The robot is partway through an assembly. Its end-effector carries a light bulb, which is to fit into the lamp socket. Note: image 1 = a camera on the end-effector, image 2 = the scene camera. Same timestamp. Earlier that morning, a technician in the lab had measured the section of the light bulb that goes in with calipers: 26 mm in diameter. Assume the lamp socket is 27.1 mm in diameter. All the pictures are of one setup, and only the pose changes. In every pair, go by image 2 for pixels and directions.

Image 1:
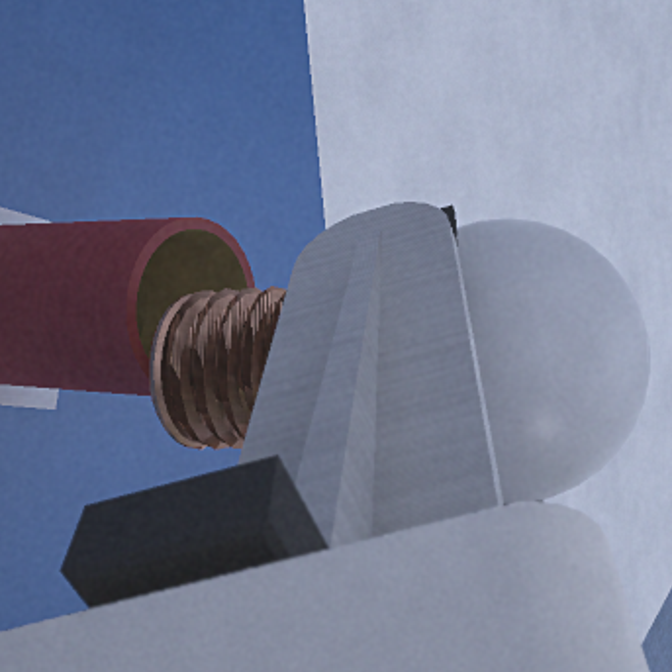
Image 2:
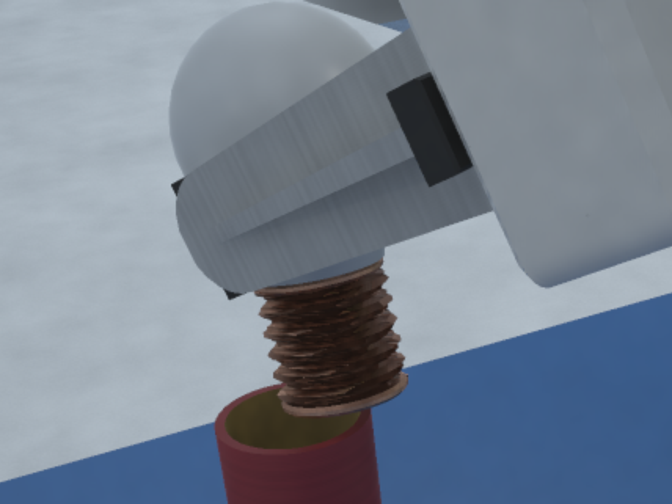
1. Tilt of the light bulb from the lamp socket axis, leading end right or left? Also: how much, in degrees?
5° right

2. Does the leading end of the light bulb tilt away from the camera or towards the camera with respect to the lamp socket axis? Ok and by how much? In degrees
11° towards

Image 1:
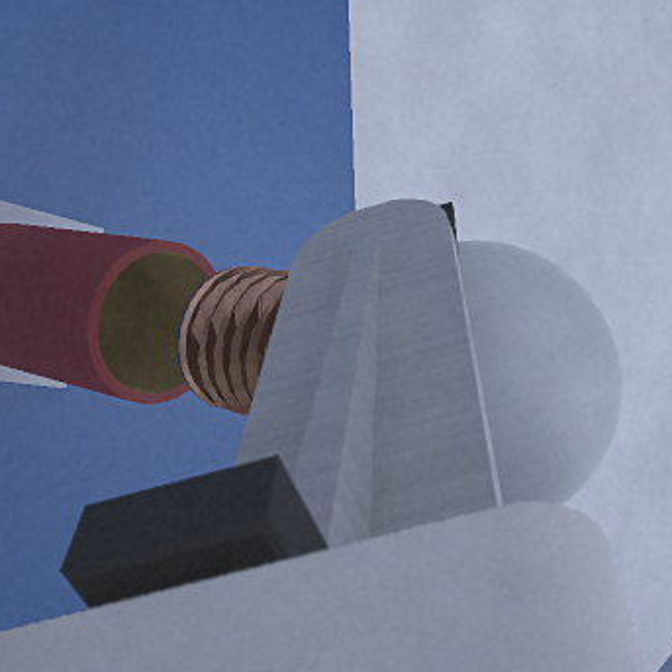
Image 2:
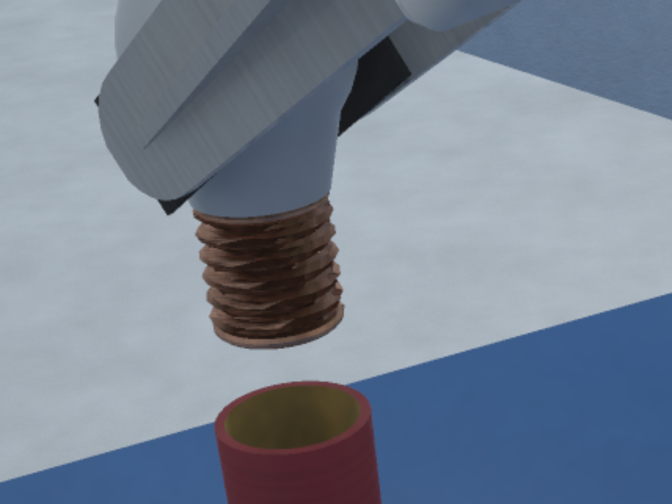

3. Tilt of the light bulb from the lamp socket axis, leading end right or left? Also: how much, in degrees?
0°

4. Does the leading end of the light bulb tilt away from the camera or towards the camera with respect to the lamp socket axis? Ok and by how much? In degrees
0°

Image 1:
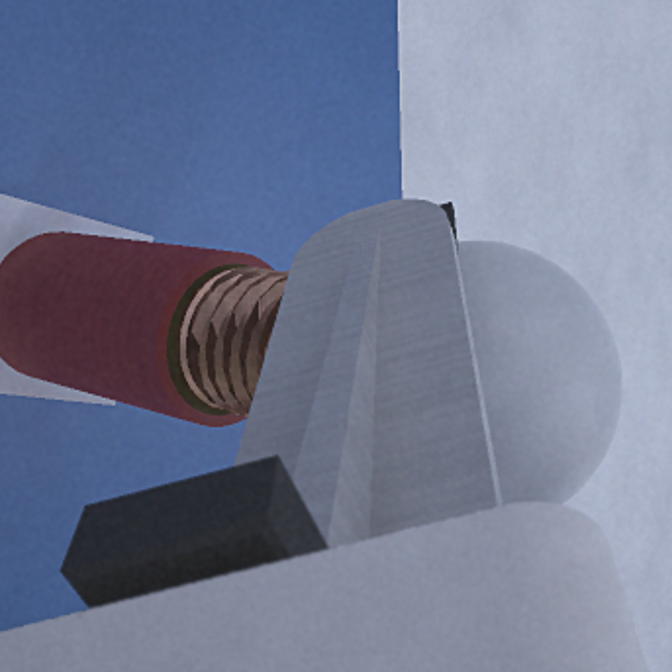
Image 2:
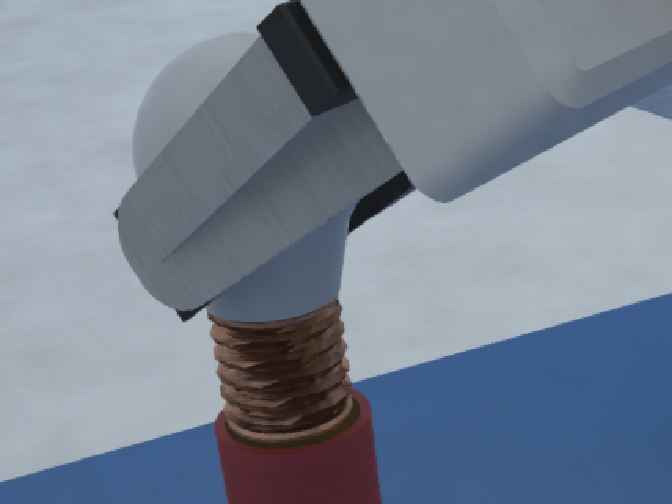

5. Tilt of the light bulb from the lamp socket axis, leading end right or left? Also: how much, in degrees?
0°

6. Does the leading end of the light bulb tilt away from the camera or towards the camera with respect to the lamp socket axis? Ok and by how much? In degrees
0°

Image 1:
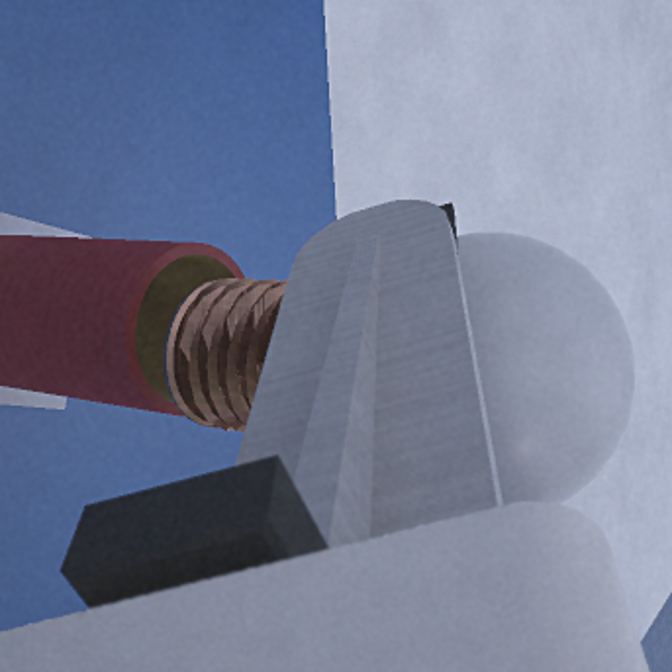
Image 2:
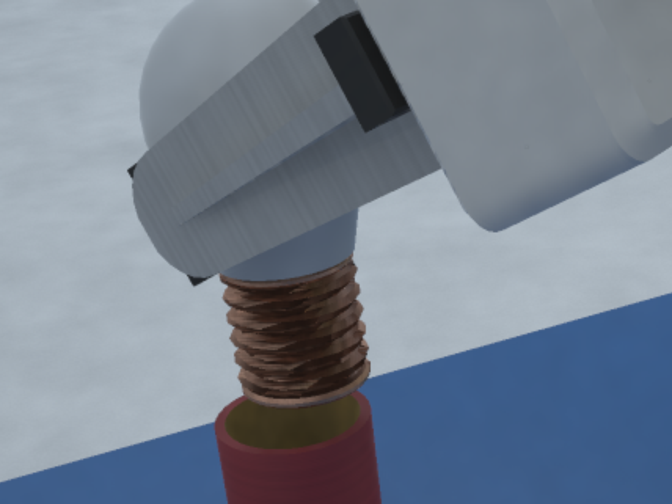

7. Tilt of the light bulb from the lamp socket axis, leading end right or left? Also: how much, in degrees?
2° right

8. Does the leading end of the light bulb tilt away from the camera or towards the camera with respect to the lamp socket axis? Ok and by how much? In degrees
2° towards

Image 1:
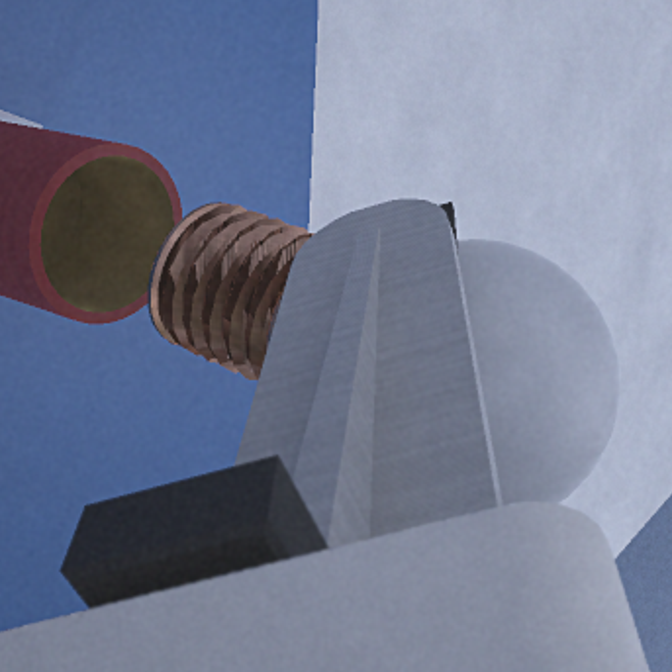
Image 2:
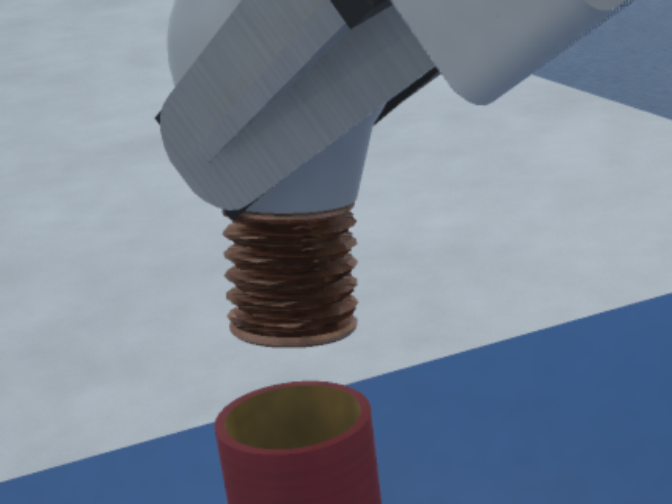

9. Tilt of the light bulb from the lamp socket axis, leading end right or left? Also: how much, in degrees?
6° left

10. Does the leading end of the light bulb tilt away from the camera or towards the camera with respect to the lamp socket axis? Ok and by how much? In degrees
6° towards
